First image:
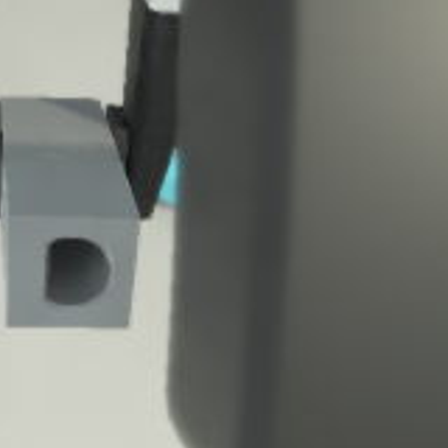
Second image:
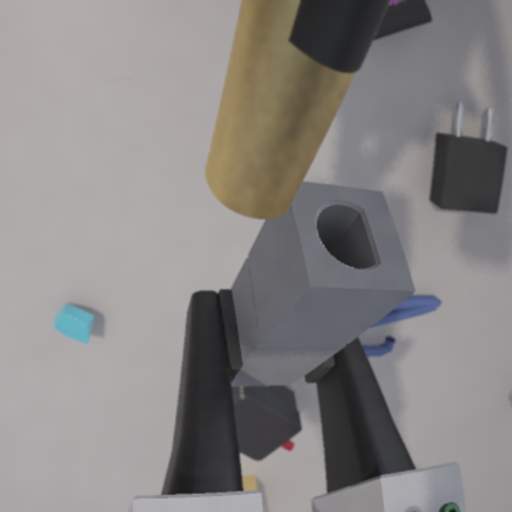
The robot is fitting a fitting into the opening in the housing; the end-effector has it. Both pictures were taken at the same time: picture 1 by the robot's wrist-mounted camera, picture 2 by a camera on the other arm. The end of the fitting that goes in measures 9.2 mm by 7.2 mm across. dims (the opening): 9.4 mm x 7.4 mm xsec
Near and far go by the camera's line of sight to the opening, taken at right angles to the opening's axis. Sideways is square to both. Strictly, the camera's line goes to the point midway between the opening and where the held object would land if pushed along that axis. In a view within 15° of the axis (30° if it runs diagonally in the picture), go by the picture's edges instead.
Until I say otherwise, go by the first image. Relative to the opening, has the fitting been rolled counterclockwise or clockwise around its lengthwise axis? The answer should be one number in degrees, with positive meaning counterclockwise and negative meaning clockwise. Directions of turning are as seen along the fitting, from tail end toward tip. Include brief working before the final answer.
Across its tip, its midline runs from (191, 306) to (249, 308)
Matched to the opening, that would run from (191, 306) to (249, 308)
So it's rolled about 0°
Answer: 0
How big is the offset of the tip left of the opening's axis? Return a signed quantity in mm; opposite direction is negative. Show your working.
Tip at (220, 307), opening at (71, 274)
Gap along the axis ≈ 9.1 mm
Pushed straight in, it lands at (205, 268)
Its miss has a component of 130.4 px right
Scale that way ≈ 8.32 px/mm
Offset = 130.4 / 8.32 = 15.7 mm
Answer: -15.7
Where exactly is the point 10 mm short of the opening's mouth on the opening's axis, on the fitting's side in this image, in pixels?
(78, 317)
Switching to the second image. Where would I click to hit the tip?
(251, 182)
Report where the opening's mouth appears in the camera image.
(352, 233)
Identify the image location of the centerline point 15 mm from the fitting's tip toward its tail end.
(298, 49)
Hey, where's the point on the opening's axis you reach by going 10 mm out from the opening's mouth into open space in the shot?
(390, 182)
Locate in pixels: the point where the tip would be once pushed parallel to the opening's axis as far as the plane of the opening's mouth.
(230, 235)
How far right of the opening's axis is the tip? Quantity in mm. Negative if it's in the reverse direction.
-12.0
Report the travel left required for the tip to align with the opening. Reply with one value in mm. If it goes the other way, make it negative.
-12.0
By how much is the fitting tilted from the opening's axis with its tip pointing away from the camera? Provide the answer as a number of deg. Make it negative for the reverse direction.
0
